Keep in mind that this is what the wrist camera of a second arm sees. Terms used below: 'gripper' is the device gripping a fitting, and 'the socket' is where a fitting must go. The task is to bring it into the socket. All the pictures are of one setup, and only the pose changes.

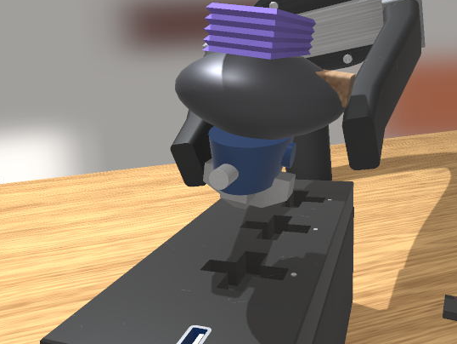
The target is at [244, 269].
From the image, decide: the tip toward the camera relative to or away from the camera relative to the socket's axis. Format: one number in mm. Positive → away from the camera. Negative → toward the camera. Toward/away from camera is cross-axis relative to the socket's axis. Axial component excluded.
4.9

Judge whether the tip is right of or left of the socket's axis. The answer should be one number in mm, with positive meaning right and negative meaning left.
1.7

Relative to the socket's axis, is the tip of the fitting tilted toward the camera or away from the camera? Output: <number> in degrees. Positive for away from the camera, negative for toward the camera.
5

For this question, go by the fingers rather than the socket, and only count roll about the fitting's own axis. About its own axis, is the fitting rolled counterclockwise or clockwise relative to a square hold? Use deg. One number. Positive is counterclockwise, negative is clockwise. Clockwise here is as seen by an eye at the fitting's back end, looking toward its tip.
-1

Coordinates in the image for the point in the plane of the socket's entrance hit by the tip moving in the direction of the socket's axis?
[248, 263]

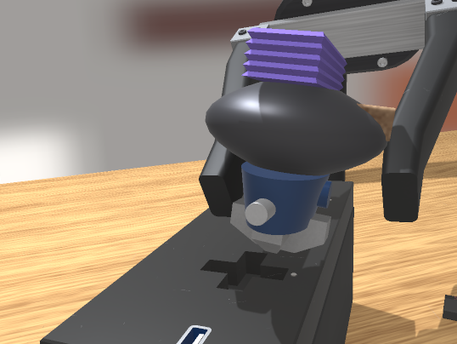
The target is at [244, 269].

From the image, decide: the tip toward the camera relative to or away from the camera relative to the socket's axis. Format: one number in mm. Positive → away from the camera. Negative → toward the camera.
-10.8

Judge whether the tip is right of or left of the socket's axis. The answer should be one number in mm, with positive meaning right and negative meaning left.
11.5

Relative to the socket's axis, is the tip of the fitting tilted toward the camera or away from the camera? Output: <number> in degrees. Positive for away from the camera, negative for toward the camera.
-4

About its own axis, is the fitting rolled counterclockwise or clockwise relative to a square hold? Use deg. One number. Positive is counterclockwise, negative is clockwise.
3

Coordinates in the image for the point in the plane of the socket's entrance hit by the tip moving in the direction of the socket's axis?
[277, 282]

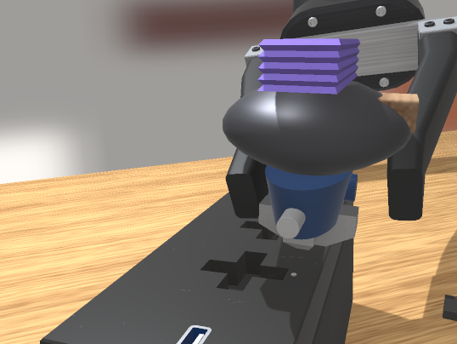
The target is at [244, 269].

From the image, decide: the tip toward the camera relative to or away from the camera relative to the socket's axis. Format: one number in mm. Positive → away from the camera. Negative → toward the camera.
-7.1

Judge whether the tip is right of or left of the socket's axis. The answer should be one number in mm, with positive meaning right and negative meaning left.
22.2

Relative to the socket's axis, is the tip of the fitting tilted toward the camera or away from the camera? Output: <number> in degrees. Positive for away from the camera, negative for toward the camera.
3

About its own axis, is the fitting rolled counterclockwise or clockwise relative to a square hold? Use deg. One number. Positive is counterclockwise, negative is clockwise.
0

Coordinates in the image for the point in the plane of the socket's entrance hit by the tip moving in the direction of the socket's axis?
[306, 278]

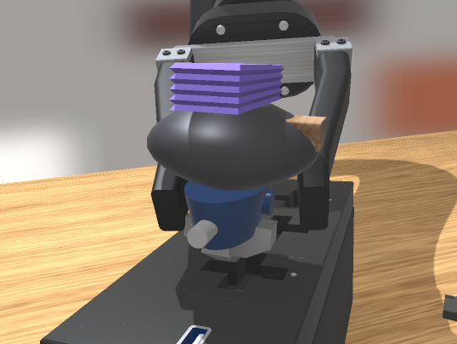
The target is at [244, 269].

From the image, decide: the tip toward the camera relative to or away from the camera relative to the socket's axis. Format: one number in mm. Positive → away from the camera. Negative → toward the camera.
-3.2

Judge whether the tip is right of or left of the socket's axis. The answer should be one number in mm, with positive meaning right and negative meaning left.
-5.0

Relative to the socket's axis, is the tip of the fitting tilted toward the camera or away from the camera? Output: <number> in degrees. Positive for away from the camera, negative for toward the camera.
1

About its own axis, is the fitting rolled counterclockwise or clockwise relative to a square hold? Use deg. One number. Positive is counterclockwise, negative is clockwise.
-11

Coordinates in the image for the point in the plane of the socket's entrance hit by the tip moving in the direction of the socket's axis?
[230, 273]

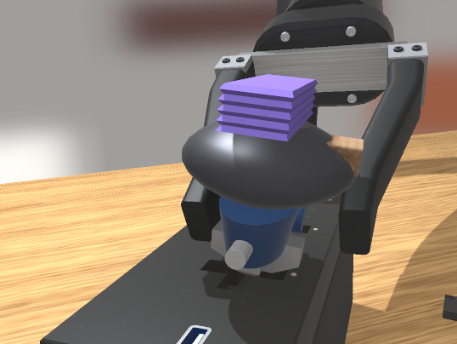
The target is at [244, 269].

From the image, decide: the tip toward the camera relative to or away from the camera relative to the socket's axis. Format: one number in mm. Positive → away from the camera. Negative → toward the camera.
-3.8

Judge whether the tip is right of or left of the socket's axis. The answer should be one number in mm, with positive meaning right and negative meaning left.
3.9

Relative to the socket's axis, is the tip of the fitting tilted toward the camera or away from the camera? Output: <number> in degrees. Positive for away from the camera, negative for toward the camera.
3

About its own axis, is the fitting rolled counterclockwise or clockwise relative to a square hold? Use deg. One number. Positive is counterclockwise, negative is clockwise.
2

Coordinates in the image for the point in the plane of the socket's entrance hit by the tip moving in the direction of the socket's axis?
[254, 273]

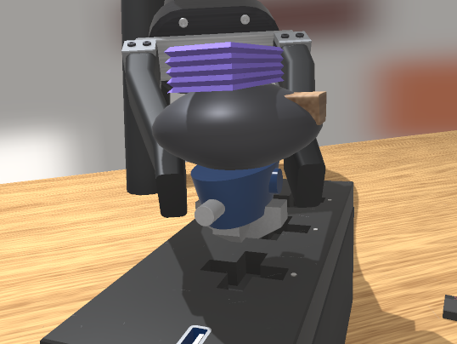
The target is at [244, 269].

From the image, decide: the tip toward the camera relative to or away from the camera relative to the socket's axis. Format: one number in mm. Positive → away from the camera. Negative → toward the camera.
0.1

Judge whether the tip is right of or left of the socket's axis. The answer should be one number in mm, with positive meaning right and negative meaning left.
0.0

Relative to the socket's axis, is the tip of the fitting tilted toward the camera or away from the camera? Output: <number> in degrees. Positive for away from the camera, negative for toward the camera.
0

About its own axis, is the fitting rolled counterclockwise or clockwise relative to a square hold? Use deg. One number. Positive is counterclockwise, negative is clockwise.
-25

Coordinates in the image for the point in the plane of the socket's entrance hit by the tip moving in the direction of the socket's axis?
[243, 269]

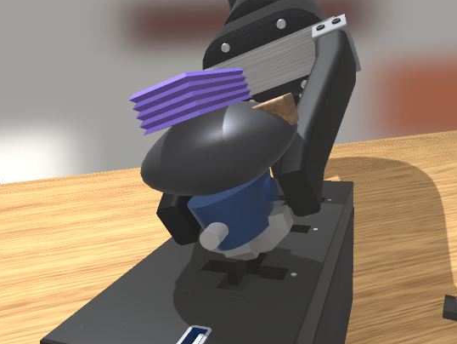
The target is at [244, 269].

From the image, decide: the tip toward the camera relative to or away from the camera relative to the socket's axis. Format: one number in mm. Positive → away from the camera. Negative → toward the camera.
0.0

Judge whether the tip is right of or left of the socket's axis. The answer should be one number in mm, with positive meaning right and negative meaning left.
4.7

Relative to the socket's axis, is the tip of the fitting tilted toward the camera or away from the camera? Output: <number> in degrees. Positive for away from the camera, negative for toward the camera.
-4

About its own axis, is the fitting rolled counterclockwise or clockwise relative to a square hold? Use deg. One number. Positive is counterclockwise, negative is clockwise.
0

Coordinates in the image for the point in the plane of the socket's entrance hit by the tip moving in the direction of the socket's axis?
[256, 268]

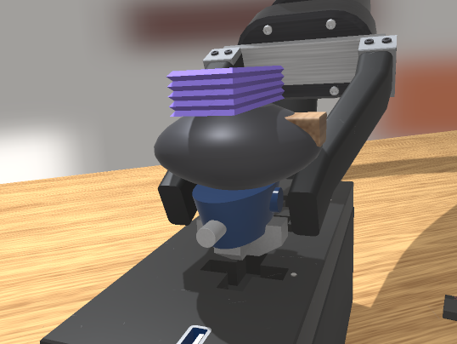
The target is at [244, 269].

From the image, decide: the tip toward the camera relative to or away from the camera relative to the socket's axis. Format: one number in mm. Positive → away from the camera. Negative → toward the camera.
0.0

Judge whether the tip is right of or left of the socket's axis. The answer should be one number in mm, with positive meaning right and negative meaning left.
0.0

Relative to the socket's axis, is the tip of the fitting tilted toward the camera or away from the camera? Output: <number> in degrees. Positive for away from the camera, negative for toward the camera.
0

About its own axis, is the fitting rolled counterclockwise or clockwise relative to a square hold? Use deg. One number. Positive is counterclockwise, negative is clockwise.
0

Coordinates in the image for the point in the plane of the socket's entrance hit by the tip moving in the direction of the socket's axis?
[244, 269]
